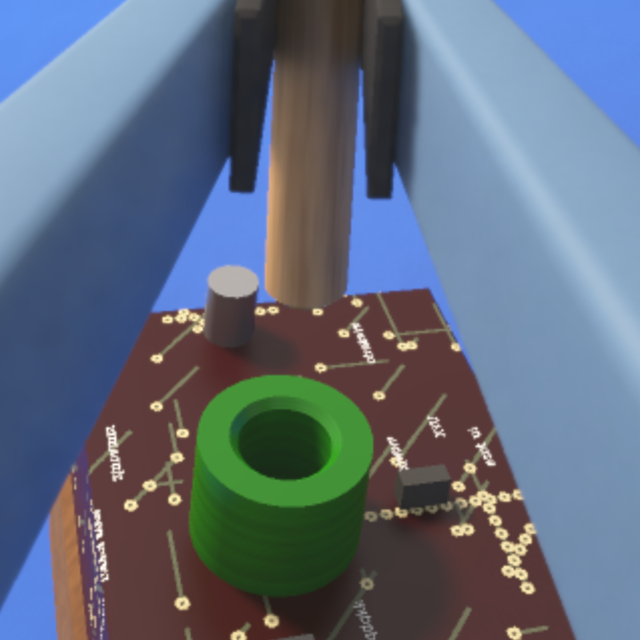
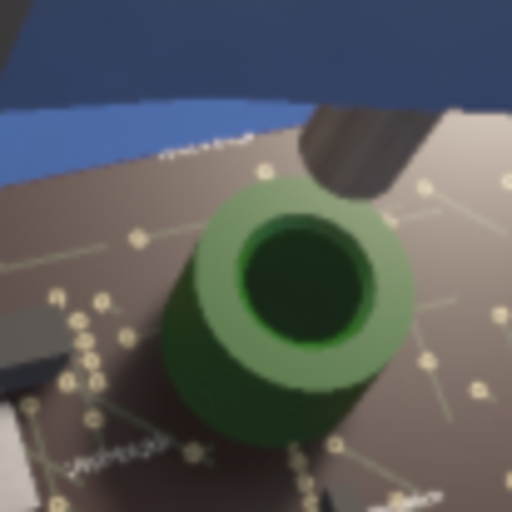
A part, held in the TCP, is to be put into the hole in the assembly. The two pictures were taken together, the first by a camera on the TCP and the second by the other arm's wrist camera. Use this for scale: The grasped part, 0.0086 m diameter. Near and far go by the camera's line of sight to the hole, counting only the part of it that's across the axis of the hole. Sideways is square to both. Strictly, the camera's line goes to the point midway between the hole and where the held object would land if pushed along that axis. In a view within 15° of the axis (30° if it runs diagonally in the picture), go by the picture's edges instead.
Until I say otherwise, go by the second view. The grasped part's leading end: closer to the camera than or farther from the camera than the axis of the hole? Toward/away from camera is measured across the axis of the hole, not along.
closer

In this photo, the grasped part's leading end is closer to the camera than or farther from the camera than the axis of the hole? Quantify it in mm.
closer, 2 mm

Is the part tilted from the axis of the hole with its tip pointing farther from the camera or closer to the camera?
closer

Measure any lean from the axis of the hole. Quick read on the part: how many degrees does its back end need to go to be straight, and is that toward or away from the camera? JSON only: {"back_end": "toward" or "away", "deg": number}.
{"back_end": "toward", "deg": 5.5}

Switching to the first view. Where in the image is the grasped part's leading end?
(305, 289)

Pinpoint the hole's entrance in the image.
(285, 436)

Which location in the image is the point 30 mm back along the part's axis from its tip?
(319, 17)

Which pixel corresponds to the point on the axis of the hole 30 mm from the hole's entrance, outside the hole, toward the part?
(313, 207)

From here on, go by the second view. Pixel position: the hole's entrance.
(306, 280)

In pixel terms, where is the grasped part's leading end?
(346, 157)

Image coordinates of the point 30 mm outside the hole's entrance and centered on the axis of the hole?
(415, 112)

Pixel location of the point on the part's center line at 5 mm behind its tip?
(369, 124)

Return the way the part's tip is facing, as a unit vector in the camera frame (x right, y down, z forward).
[-0.41, 0.65, 0.64]

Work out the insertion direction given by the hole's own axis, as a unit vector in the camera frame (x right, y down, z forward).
[-0.34, 0.62, 0.71]

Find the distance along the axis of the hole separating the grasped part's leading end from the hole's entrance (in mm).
22 mm

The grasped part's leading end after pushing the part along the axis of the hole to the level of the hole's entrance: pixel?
(270, 278)

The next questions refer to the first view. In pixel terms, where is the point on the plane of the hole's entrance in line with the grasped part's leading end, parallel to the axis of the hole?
(284, 458)

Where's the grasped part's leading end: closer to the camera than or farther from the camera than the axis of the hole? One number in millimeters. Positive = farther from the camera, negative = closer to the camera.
-3

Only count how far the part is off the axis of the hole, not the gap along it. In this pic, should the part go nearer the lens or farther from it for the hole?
Farther

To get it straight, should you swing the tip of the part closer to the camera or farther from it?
farther

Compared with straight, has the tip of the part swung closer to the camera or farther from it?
closer
